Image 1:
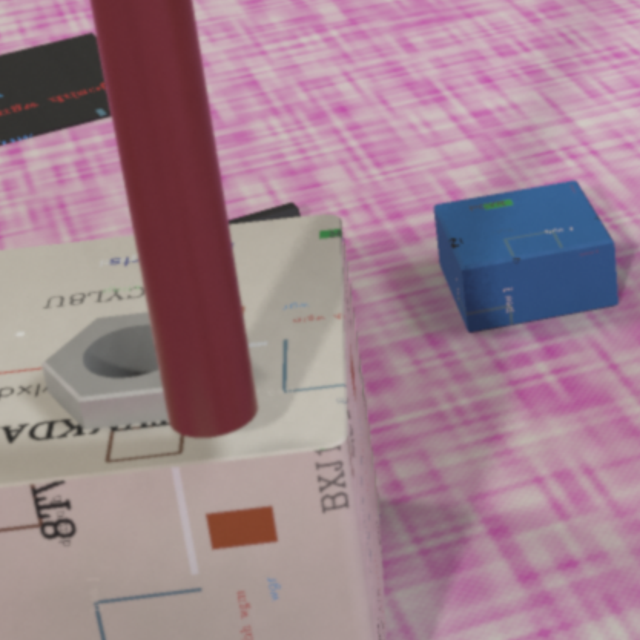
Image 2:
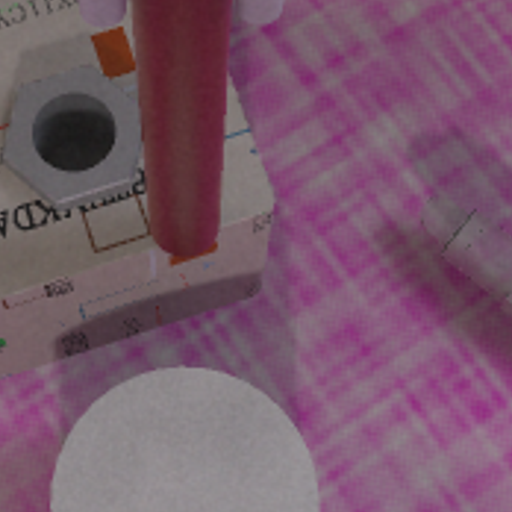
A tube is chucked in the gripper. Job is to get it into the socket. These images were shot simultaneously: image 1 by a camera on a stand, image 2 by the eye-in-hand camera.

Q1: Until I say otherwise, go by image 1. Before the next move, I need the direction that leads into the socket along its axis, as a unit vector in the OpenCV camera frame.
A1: [0.07, 0.89, 0.44]
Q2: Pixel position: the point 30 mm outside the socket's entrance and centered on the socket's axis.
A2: [92, 134]
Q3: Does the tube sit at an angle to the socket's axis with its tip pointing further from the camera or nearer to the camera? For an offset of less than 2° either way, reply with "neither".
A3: neither
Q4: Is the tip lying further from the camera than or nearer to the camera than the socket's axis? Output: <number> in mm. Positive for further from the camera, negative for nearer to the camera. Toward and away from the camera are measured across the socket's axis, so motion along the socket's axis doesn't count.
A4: -20.8
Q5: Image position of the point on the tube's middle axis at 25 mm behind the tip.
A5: [180, 223]
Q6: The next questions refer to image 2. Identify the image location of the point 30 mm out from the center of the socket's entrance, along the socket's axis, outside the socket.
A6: [59, 56]
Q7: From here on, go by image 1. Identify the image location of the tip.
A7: [213, 412]
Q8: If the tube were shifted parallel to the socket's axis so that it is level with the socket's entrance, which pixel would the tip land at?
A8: [215, 424]
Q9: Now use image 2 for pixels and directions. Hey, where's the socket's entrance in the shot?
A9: [74, 131]
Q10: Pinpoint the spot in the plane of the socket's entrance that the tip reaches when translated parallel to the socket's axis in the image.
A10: [184, 226]
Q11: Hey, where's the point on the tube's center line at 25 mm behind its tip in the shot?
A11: [183, 168]
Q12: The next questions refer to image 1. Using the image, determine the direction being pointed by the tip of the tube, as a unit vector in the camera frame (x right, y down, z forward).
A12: [0.07, 0.89, 0.44]
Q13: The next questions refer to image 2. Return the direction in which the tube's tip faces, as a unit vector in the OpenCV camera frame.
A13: [0.01, 0.37, 0.93]
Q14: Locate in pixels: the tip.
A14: [184, 222]
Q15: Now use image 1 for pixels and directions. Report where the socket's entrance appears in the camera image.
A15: [133, 350]
